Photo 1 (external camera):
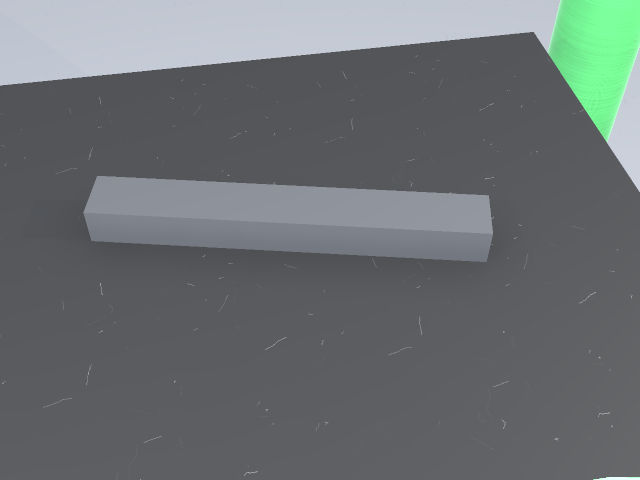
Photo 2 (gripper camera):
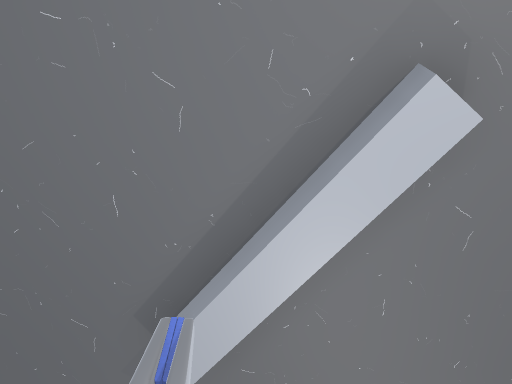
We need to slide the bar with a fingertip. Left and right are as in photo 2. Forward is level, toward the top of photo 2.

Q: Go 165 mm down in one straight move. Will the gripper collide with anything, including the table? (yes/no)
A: yes
